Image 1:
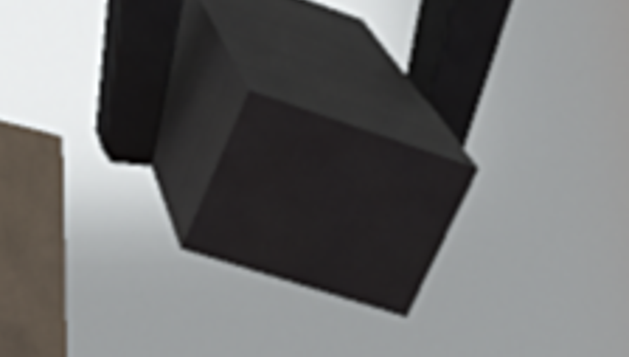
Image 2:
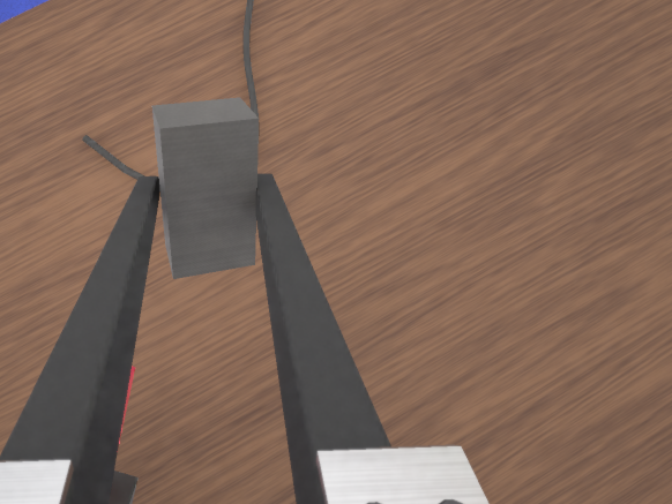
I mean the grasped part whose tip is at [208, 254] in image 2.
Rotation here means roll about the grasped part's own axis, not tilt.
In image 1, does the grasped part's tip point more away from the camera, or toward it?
Toward

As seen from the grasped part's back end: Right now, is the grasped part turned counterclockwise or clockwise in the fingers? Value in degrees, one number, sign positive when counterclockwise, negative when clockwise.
13

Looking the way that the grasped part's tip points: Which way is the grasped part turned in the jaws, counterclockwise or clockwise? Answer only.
Counterclockwise

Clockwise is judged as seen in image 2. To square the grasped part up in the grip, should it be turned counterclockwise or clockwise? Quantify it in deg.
Clockwise, 13°
